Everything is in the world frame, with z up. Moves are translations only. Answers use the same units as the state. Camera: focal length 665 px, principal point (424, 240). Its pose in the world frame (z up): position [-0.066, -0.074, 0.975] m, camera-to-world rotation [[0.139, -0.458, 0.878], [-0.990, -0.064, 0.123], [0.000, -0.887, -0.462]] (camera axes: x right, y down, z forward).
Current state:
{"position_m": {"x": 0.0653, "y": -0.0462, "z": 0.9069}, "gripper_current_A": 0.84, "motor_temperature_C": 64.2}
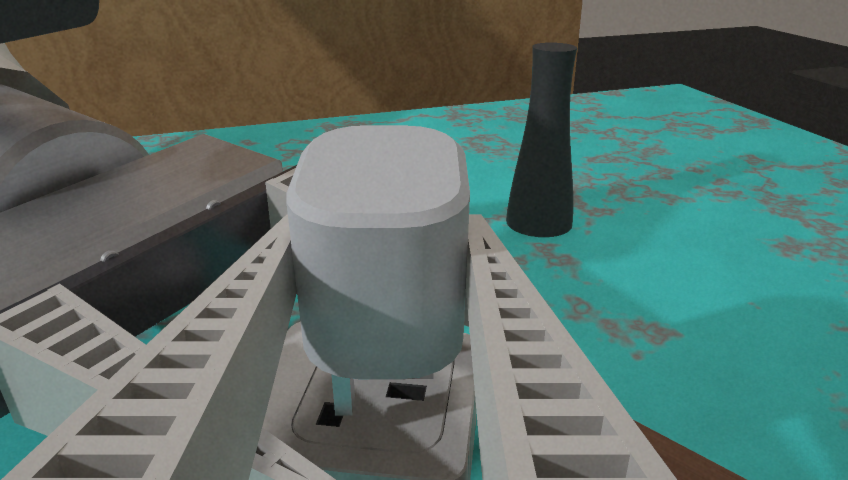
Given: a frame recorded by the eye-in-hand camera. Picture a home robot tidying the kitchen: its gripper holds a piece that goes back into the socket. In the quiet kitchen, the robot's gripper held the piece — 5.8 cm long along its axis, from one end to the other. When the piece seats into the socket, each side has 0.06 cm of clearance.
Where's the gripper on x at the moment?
0.0653

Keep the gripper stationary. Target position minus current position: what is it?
{"x": 0.0000, "y": 0.0000, "z": 0.0000}

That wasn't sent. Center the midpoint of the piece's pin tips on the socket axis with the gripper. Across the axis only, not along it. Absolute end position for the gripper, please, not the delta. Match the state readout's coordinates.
{"x": 0.0689, "y": -0.0428, "z": 0.9069}
